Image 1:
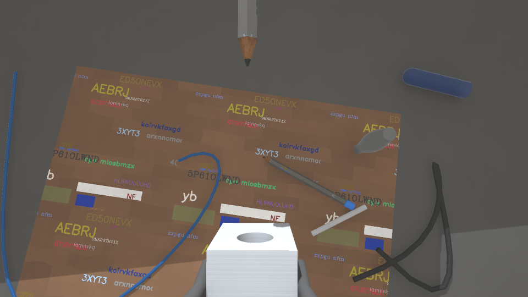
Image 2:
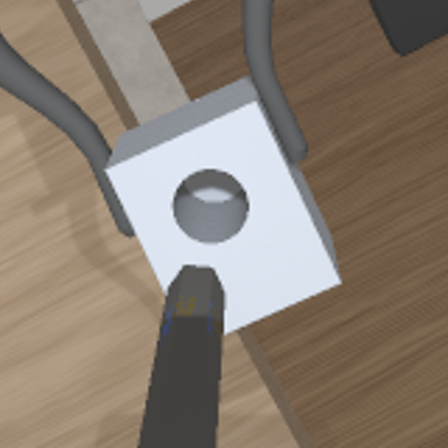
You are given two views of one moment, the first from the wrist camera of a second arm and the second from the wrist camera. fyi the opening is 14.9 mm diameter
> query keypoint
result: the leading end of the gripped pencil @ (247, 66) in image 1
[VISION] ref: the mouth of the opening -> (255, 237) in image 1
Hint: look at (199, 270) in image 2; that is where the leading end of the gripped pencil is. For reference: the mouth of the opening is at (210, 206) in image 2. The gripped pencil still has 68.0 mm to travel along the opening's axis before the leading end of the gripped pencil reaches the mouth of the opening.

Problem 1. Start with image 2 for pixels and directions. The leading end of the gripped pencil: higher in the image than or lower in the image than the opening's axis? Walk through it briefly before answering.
Leading end at (199, 270), opening at (210, 206)
Gap along the axis ≈ 68.0 mm
Pushed straight in, it lands at (209, 169)
Its miss has a component of 36.9 px up in the image
Scale that way ≈ 5.06 px/mm
Offset = 36.9 / 5.06 = 7.3 mm
Final answer: Higher
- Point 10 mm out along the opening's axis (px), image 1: (255, 212)
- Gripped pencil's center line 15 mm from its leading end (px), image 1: (247, 27)
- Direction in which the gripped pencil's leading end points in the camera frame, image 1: [-0.01, 1.00, -0.01]
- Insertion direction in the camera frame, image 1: [0.00, 1.00, -0.01]
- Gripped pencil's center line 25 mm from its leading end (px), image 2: (192, 323)
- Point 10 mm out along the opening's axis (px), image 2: (209, 219)
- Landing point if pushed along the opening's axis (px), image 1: (246, 242)
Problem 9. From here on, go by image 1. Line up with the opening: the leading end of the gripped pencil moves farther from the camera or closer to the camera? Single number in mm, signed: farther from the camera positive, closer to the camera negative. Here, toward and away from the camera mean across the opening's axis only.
+6.5
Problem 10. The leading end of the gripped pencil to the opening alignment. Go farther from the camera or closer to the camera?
Farther
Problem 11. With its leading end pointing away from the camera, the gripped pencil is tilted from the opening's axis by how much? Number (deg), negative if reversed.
0
